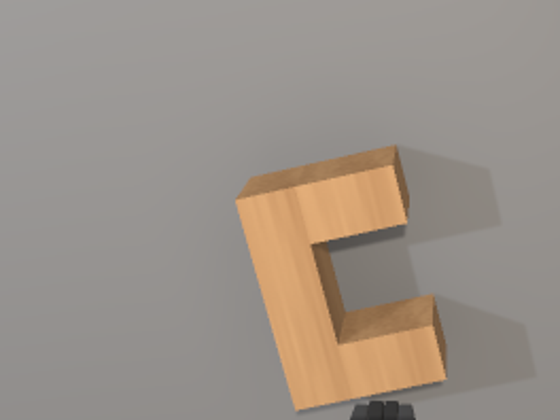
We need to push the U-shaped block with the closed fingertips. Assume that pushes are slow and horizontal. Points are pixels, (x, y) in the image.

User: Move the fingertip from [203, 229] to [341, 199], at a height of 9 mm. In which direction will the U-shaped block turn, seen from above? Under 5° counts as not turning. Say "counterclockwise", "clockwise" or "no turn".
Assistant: clockwise

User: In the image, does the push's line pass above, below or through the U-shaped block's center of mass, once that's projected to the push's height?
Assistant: Above it

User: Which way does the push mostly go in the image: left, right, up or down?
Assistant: right
